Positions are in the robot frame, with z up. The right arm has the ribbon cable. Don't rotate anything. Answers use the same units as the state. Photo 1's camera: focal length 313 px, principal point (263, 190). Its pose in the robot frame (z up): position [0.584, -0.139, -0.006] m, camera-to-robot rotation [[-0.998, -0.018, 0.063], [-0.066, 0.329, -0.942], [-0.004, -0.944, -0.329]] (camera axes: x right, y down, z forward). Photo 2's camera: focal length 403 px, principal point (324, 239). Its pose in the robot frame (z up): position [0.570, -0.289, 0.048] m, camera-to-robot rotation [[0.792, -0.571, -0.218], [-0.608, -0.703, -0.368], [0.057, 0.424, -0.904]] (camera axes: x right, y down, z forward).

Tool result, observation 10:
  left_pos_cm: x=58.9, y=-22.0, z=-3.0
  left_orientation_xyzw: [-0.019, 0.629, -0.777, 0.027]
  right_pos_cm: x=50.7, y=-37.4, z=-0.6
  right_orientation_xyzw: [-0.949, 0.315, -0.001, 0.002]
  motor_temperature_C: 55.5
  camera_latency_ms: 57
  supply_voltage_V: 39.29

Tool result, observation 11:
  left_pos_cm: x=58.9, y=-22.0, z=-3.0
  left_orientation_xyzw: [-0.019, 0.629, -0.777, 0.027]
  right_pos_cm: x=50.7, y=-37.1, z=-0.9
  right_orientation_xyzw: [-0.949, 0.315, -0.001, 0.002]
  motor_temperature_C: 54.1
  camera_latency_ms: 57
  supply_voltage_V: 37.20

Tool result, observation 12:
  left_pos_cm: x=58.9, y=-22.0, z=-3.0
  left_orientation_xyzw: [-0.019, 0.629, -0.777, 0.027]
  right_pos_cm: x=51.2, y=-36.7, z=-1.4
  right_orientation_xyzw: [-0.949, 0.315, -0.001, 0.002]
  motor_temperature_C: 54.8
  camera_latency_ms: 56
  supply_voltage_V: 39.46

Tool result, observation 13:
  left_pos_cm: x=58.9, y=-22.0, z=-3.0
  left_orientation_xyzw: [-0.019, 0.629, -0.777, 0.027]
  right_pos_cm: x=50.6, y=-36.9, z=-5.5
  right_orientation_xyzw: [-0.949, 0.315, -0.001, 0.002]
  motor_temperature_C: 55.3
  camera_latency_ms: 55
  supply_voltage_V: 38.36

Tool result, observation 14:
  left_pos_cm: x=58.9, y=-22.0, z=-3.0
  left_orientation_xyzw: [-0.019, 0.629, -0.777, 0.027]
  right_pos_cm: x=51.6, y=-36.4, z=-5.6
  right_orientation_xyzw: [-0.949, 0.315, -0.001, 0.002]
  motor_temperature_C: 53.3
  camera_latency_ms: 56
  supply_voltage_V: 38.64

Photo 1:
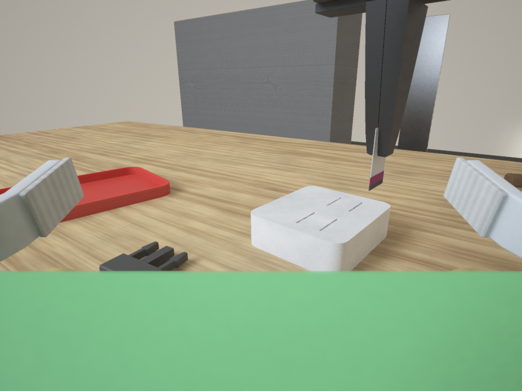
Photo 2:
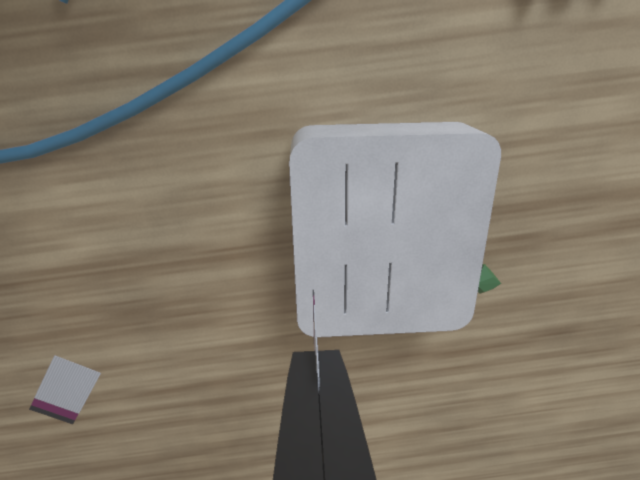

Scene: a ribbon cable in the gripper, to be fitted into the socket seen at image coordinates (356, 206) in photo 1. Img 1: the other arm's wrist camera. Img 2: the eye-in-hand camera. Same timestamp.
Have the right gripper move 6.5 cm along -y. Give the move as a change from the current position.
x=0.0, y=-6.5, z=0.0

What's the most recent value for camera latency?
56 ms

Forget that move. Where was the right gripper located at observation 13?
x=50.6, y=-36.9, z=-5.5

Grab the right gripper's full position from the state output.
x=51.6, y=-36.4, z=-5.6
